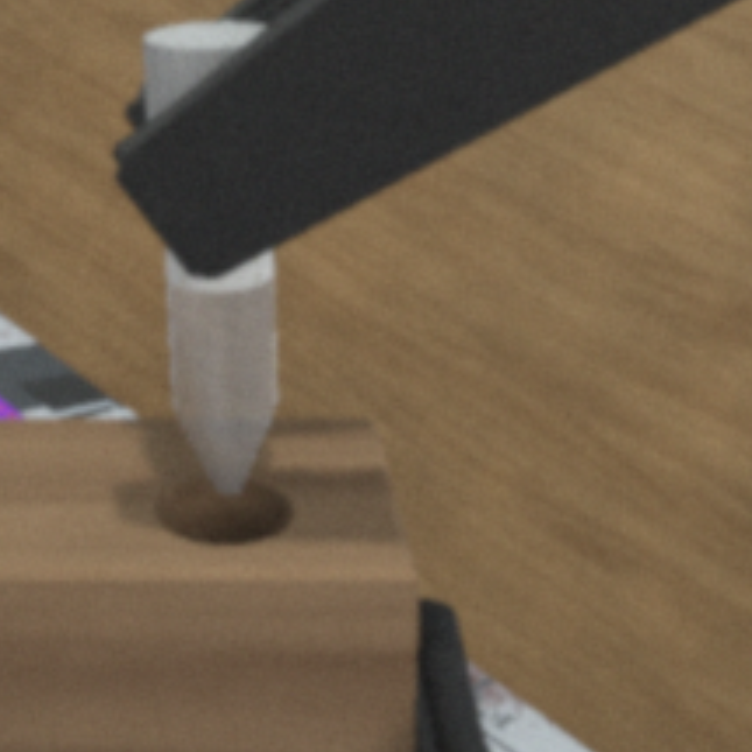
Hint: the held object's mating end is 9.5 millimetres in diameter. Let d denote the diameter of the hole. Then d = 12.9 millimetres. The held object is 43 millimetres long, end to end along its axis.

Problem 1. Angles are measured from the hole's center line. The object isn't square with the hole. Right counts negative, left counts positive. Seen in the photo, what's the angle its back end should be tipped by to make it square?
-2°
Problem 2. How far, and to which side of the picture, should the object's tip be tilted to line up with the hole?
2° to the left
